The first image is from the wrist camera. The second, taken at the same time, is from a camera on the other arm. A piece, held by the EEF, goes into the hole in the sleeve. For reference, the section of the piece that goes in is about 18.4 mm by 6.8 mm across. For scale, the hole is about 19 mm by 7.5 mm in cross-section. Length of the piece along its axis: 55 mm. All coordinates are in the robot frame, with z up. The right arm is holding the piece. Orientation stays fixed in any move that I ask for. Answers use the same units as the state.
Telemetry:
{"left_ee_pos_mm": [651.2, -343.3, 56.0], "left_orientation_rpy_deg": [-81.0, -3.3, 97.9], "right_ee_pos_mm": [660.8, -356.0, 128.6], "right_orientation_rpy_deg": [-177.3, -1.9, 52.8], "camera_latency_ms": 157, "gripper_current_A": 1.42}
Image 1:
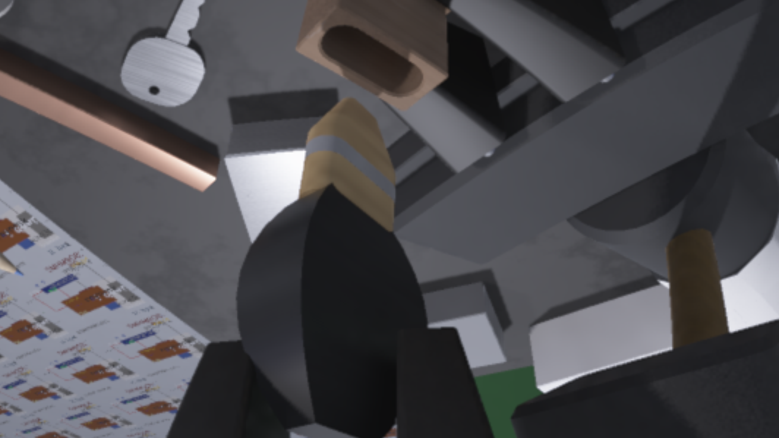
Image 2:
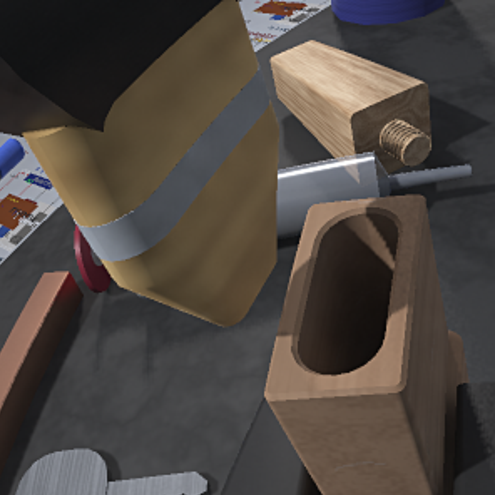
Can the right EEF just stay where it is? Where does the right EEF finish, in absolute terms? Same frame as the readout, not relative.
[660.8, -356.0, 128.6]
